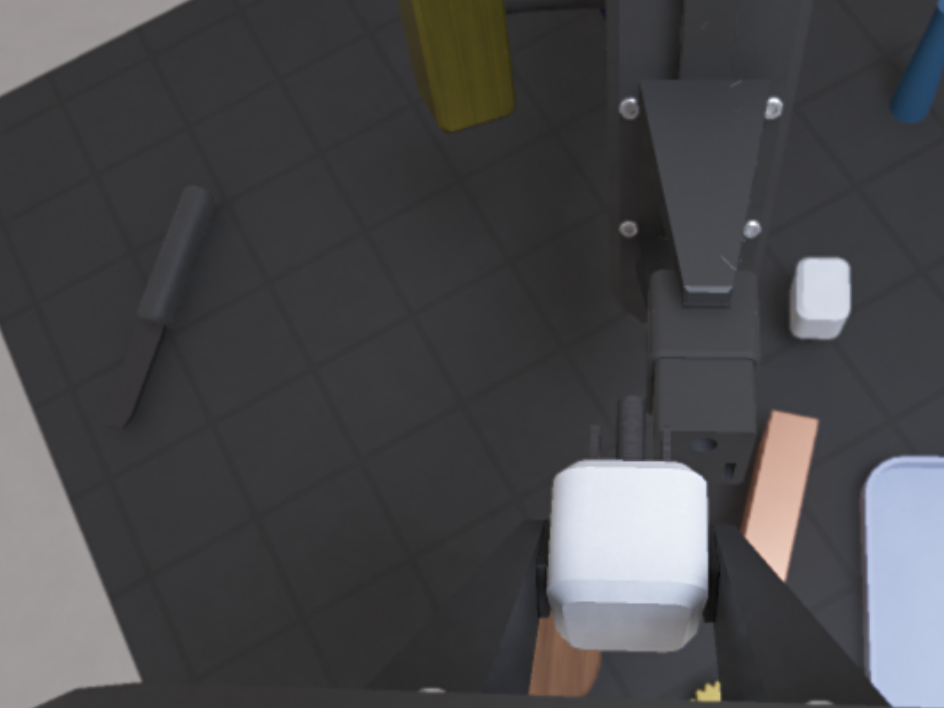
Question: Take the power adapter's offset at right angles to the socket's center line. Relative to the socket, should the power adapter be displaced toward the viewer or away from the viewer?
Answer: Away from the viewer
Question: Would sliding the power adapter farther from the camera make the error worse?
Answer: No
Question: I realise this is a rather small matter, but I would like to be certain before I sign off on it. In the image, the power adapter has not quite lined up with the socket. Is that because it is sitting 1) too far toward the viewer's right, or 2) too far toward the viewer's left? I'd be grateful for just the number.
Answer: 2
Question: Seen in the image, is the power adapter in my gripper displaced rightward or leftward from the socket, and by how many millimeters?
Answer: Leftward, 13.2 mm
